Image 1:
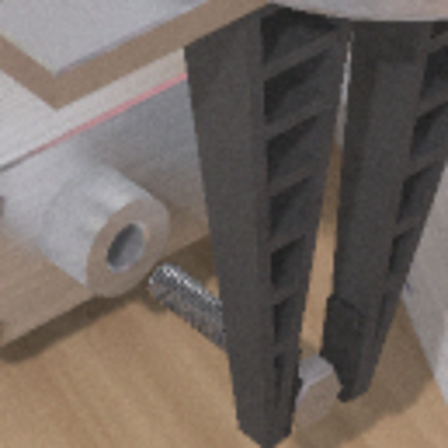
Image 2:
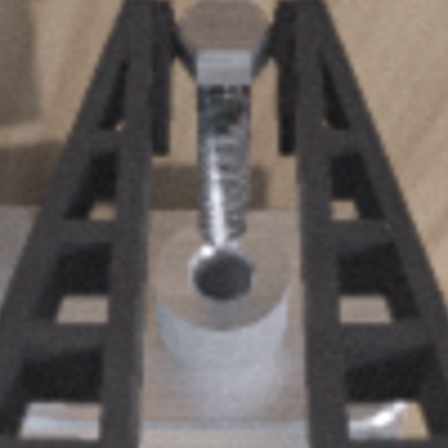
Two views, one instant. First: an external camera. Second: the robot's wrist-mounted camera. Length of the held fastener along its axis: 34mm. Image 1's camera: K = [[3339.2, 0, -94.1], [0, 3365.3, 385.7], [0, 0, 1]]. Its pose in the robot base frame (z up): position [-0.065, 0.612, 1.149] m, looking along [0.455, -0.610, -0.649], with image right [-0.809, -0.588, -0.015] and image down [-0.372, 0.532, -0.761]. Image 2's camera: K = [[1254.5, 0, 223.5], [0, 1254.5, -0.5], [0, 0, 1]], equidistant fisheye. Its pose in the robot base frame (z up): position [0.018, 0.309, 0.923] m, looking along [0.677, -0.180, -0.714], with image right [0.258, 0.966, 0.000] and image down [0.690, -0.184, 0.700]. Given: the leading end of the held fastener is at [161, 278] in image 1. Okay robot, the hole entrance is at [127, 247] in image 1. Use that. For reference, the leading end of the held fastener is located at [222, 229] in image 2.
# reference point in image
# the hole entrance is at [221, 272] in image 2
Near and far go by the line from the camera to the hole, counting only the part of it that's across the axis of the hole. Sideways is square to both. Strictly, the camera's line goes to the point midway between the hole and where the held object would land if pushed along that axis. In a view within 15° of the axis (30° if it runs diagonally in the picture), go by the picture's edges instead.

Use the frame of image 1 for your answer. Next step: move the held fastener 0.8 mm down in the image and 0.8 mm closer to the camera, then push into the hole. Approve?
No. That move goes the wrong way. Move the held fastener 0.8 mm up in the image and 0.8 mm closer to the camera. Then slide it straight in.
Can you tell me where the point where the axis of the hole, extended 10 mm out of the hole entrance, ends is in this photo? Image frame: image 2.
[221, 226]
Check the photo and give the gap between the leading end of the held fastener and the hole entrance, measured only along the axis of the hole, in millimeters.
7.8
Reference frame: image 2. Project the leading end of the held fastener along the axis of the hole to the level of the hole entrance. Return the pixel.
[222, 264]
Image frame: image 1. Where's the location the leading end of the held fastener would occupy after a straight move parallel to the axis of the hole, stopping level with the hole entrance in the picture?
[127, 254]
